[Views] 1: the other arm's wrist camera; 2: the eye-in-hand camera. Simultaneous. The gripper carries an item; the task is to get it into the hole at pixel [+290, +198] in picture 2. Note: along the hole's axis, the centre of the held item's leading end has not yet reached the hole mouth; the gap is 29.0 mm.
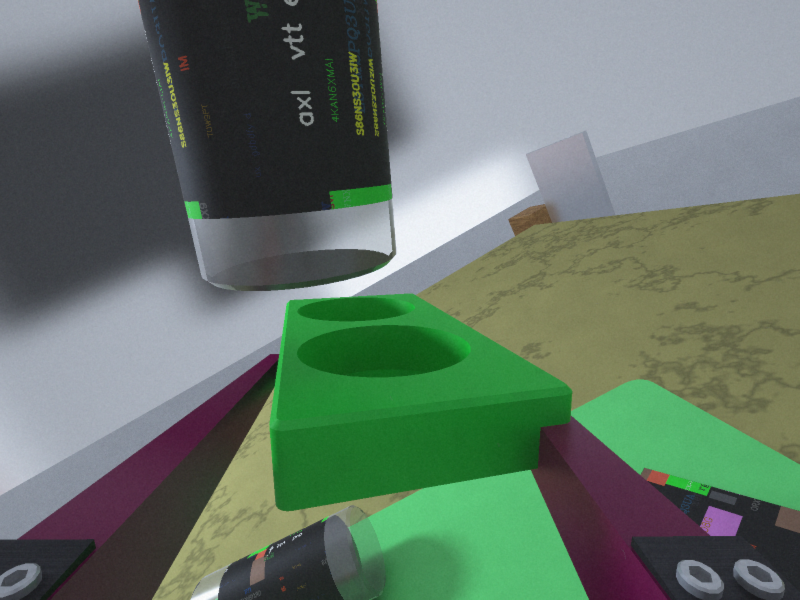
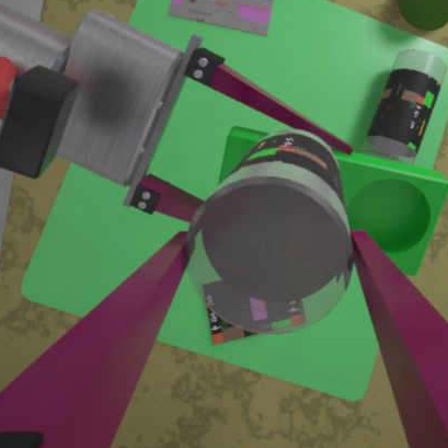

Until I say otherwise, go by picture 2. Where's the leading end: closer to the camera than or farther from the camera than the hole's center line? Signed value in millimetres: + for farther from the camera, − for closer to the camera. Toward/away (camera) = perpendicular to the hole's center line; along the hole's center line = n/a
-25.8
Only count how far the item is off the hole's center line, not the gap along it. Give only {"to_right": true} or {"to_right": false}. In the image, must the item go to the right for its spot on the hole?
{"to_right": false}
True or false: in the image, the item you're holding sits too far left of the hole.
False
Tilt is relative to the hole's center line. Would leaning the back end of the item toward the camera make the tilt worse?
Yes
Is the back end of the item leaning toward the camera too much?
Yes
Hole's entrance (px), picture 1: (384, 345)
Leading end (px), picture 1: (304, 266)
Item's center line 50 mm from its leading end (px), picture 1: (276, 83)
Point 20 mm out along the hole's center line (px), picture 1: (383, 288)
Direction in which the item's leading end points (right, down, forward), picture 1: [0.08, 0.95, 0.30]
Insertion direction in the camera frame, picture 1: [0.01, 0.98, 0.18]
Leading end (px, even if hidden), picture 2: (291, 176)
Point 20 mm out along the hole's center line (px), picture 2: (290, 210)
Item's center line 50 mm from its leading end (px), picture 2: (284, 200)
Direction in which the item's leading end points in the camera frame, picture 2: [0.08, -0.23, 0.97]
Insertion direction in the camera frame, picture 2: [0.00, -0.34, 0.94]
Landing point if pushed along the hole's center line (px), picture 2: (291, 161)
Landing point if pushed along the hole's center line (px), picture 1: (309, 357)
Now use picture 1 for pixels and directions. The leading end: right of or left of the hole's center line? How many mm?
Left, 24.6 mm
